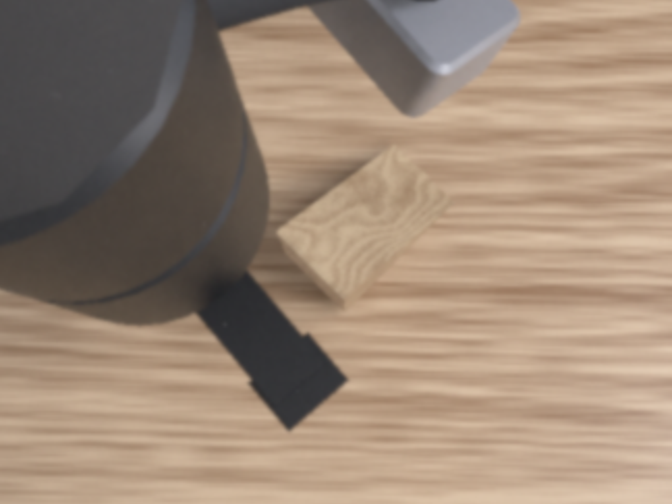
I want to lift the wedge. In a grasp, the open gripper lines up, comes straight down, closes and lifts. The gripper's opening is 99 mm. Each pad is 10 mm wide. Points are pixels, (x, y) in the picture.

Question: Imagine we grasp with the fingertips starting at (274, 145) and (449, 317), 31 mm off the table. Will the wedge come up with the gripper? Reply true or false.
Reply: true
